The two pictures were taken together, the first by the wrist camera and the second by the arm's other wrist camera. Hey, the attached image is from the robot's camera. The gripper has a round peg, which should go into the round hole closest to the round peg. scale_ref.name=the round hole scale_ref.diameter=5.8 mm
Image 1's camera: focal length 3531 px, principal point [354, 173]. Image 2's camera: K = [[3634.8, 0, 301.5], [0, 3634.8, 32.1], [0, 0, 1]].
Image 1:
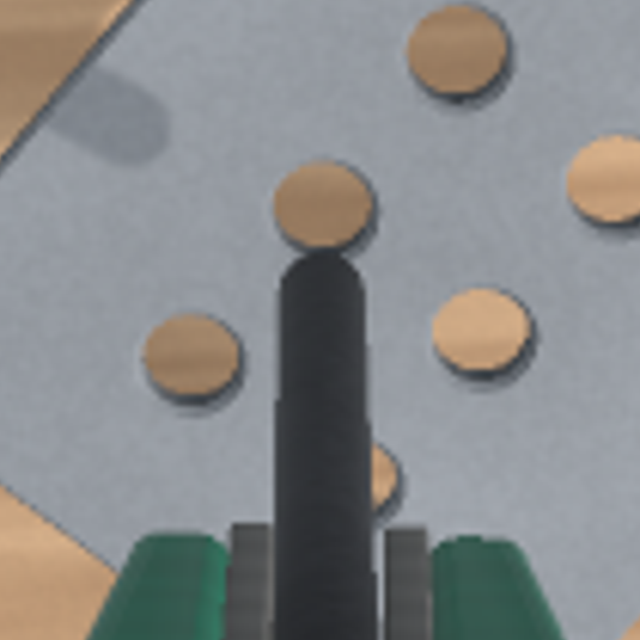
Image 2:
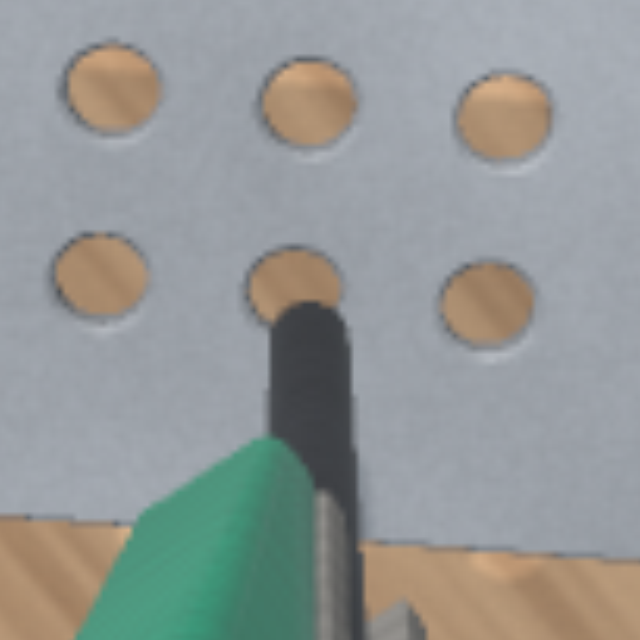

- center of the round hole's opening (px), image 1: [321, 213]
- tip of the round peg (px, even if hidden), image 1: [321, 289]
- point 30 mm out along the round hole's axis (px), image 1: [317, 410]
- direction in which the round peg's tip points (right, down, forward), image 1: [-0.01, -0.33, 0.94]
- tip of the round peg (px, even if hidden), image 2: [309, 336]
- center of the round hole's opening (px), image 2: [294, 297]
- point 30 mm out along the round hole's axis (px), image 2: [294, 467]
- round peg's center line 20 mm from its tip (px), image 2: [311, 448]
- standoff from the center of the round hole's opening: 0.97 cm
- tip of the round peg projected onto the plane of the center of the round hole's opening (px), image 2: [308, 286]
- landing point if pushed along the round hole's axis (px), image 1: [322, 231]
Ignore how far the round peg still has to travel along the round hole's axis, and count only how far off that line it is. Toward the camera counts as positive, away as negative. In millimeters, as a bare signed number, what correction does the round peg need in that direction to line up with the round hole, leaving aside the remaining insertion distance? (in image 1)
1.1
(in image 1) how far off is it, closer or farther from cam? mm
farther, 1.1 mm
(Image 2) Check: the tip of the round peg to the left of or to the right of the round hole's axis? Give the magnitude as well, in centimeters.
right, 0.09 cm
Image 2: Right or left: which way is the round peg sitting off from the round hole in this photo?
right
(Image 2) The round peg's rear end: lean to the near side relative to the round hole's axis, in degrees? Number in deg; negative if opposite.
1
